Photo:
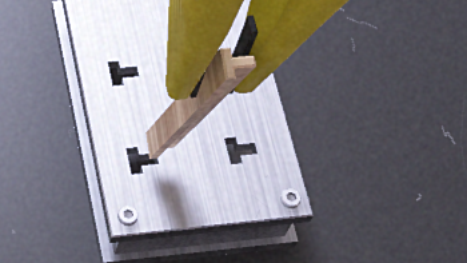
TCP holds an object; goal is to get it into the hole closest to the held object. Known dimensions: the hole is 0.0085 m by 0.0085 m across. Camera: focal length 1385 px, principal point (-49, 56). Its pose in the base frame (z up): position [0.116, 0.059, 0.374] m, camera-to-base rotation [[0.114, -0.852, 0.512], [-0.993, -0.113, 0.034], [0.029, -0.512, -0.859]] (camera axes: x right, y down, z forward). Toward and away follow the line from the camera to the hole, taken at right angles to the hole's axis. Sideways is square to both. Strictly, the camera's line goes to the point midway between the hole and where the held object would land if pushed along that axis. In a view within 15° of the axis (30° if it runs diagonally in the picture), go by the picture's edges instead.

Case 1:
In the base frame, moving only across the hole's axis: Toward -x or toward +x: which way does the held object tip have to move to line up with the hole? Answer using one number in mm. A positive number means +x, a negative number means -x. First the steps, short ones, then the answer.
Move to the right ≈ -3.2 mm, along [-0.24, -0.97, 0.00]
Move away from the viewer ≈ -2.1 mm, along [0.97, -0.24, 0.00]
x: -3.2 × -0.24 + -2.1 × 0.97 = -1.3 mm
=> -1.3
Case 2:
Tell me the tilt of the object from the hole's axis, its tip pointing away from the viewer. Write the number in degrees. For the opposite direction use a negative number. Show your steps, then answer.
Tip at (160, 144)
50 mm back along its center line: (205, 97)
If it were straight, that would be at (192, 52)
The difference has a component of 35.2 px toward the viewer
At about 3.43 px/mm, that's 35.2 / 3.43 = 10.3 mm
Its back end leans asin(10.3 / 50) = 12° that way, so its tip points away from the viewer
=> 12
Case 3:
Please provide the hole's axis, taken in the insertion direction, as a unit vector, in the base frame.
[0.00, 0.00, -1.00]
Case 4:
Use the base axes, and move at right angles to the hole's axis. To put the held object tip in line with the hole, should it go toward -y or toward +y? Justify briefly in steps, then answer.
Move to the right ≈ -3.2 mm, along [-0.24, -0.97, 0.00]
Move away from the viewer ≈ -2.1 mm, along [0.97, -0.24, 0.00]
y: -3.2 × -0.97 + -2.1 × -0.24 = 3.6 mm
=> +y
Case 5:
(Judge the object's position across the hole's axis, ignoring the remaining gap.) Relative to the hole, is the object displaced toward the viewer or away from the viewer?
Away from the viewer
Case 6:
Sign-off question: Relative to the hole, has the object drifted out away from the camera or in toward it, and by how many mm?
Out away from the camera, 2.1 mm
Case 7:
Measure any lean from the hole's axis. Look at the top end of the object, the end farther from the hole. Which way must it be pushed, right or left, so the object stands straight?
Left
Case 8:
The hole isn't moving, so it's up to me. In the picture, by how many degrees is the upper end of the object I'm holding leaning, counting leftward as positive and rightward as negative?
-7°
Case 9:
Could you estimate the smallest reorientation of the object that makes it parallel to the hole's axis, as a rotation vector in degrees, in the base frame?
[-4, 13, 0]
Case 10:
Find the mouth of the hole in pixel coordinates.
(143, 159)
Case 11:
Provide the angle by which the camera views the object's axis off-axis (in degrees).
19
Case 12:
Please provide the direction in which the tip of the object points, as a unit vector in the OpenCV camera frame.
[-0.08, 0.29, 0.95]
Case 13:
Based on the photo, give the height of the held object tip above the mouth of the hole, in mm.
7.8
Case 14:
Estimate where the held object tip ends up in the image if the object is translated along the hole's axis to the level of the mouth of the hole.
(155, 157)
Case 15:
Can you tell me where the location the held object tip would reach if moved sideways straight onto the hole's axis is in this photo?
(147, 147)
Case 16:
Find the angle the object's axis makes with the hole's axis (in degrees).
14
